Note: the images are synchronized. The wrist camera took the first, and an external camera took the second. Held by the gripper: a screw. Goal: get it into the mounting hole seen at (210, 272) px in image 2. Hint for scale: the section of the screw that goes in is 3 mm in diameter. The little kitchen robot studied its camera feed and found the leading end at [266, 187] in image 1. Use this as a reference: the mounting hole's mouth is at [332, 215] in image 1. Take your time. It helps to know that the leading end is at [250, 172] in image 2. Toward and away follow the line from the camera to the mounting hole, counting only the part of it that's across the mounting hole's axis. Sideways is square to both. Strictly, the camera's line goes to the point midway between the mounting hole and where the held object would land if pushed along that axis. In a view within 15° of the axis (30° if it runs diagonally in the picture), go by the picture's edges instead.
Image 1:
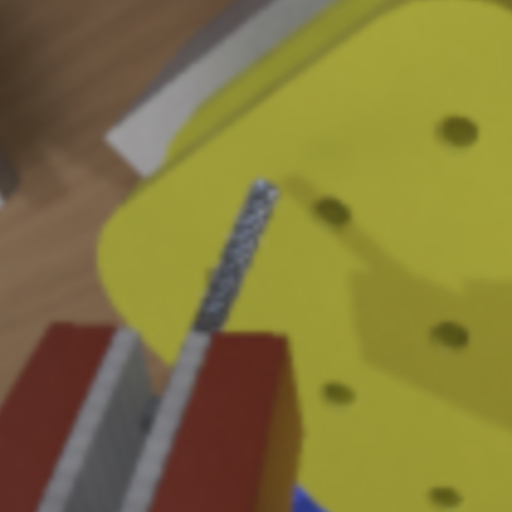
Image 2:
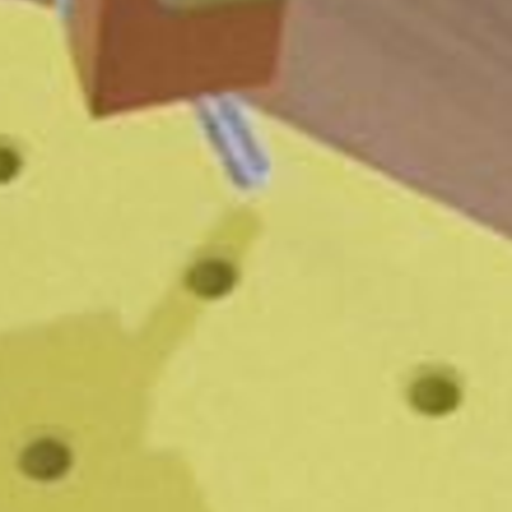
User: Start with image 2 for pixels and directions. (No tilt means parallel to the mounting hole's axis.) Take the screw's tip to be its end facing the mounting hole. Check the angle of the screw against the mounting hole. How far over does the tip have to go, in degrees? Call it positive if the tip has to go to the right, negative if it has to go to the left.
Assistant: -18°
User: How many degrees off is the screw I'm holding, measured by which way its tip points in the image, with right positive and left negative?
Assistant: 18°
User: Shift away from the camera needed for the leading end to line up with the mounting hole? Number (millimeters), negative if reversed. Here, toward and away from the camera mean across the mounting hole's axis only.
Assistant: -6
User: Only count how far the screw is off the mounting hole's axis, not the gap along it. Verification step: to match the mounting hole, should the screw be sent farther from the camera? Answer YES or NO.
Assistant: NO
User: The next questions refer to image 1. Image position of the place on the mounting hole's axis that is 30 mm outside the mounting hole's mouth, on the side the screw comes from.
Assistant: [214, 427]
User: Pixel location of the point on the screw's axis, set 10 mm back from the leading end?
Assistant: [229, 273]
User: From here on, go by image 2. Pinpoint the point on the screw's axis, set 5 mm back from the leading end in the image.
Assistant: [225, 127]
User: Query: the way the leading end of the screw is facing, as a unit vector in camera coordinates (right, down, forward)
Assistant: [0.29, 0.62, 0.72]
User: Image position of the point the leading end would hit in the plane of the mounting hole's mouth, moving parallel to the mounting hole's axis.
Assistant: [250, 196]
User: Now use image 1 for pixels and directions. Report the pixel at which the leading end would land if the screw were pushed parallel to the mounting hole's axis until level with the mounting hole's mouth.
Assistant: [275, 173]
